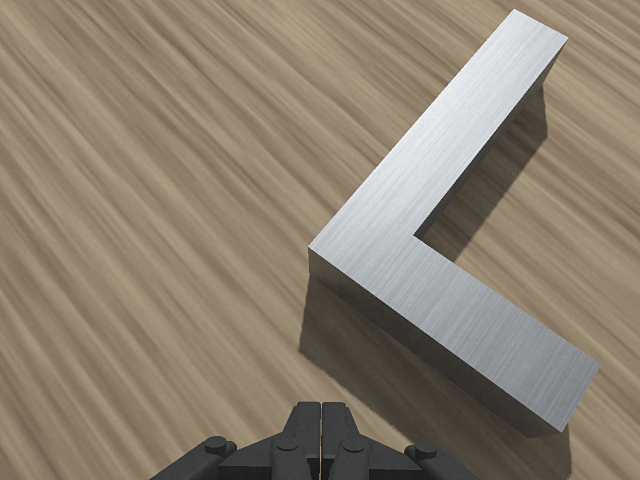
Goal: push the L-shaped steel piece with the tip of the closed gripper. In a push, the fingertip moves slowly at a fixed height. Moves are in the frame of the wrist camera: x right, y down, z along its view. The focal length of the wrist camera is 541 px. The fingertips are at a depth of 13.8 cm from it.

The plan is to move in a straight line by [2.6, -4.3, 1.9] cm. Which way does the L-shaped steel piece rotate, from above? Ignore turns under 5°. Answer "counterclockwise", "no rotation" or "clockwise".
no rotation

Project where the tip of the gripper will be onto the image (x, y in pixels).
[411, 276]

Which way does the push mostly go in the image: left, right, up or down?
up
